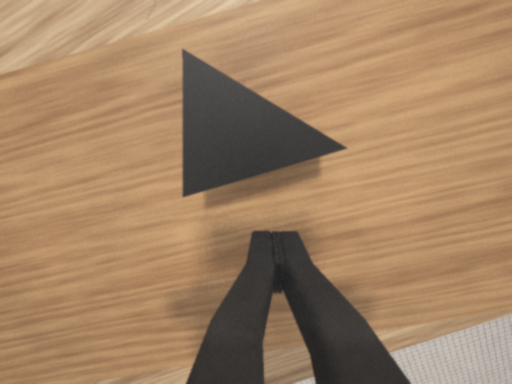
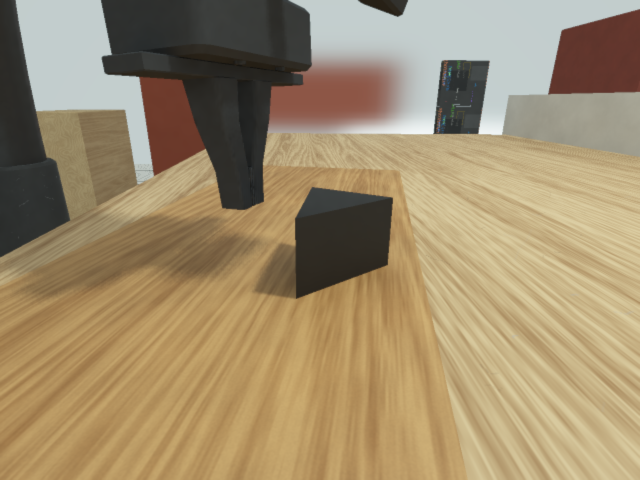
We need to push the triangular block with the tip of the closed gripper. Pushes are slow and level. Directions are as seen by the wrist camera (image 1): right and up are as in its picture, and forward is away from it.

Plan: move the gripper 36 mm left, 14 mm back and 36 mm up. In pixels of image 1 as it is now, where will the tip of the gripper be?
[182, 158]

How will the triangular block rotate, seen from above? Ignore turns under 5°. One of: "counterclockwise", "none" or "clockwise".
clockwise
